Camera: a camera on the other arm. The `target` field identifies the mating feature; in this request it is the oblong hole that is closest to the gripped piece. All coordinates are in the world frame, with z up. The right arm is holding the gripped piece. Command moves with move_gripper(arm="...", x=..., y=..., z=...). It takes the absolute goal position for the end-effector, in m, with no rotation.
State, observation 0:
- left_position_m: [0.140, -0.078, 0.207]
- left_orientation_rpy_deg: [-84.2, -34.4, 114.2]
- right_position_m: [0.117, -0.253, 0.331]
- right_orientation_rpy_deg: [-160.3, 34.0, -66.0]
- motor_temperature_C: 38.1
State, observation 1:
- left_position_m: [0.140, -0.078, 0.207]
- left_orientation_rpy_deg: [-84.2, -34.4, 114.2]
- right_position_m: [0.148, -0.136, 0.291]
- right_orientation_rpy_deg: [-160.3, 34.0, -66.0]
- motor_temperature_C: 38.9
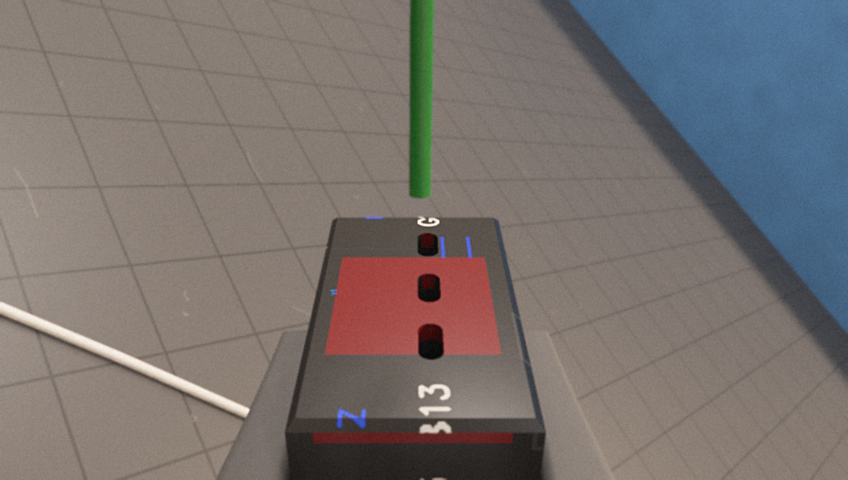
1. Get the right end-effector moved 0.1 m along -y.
move_gripper(arm="right", x=0.148, y=-0.236, z=0.291)

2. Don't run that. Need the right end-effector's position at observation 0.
[0.117, -0.253, 0.331]

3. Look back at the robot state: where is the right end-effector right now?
[0.148, -0.136, 0.291]
